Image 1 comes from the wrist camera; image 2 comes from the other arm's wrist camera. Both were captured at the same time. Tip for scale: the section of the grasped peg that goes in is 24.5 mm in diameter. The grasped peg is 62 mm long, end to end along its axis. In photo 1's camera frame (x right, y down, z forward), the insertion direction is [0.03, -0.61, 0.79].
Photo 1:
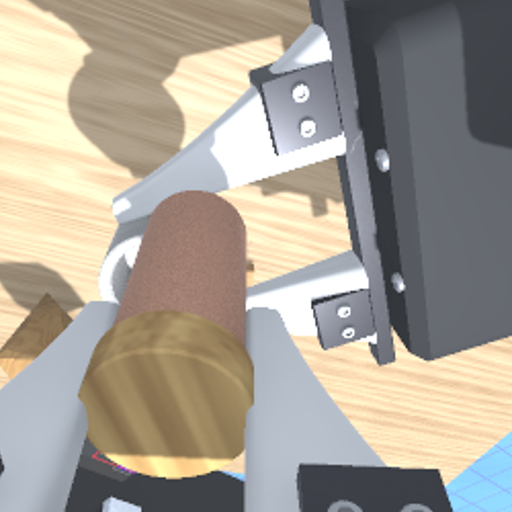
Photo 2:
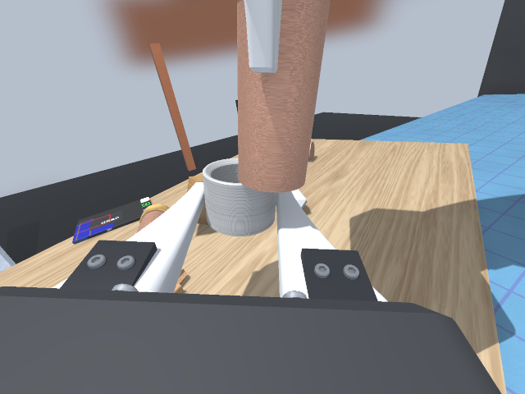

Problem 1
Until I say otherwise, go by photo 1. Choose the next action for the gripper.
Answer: Shift the grasped peg 6.5 mm left and 18.5 mm away from the camera. Then slide it straight in.
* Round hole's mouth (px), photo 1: (159, 290)
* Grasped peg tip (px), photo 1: (196, 238)
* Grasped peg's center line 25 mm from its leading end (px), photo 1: (187, 293)
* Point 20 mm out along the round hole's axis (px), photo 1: (148, 335)
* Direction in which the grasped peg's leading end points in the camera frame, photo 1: [0.04, -0.61, 0.79]
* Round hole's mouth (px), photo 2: (241, 169)
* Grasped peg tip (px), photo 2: (271, 178)
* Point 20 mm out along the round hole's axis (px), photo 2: (240, 120)
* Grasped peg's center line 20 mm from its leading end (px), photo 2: (275, 121)
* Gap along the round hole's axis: 2.5 mm
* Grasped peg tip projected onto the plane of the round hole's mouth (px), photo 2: (271, 184)
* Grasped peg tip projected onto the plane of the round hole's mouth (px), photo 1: (197, 234)

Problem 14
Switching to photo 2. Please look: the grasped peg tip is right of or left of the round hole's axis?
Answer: Right
